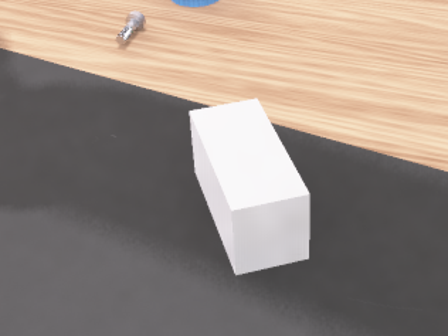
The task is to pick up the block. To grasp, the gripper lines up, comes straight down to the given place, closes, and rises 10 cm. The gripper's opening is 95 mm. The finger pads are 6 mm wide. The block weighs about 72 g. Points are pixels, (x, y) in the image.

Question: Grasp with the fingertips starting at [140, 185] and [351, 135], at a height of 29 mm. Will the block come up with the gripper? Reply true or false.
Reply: true
